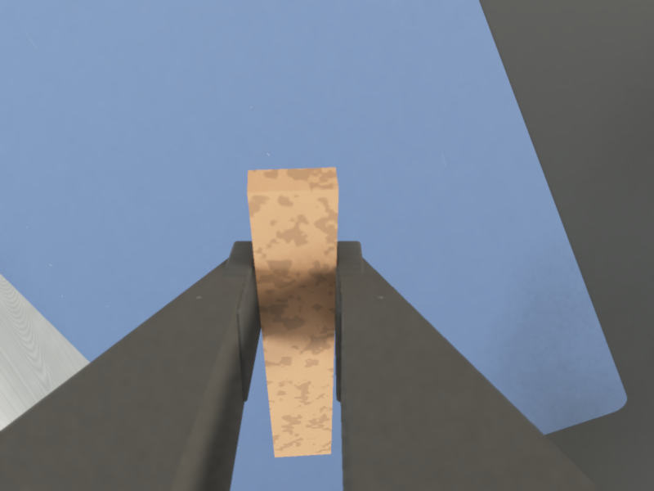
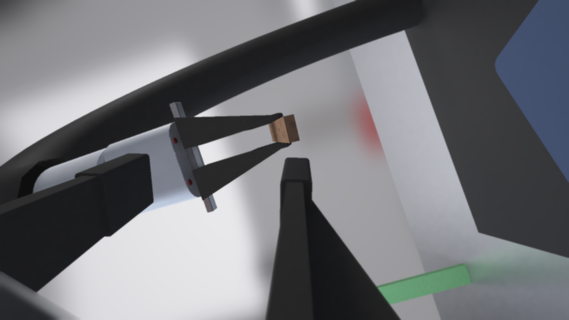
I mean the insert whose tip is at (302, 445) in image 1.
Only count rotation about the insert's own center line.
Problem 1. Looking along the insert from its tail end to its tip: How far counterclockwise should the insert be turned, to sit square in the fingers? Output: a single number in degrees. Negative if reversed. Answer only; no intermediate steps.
-4.0
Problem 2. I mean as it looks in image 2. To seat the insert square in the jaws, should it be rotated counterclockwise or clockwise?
Counterclockwise
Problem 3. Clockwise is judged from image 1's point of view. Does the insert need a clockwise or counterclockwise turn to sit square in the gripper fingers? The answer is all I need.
Clockwise
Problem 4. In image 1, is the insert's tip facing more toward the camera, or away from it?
Away
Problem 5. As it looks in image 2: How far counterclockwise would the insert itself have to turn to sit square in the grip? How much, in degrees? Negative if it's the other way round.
4.0
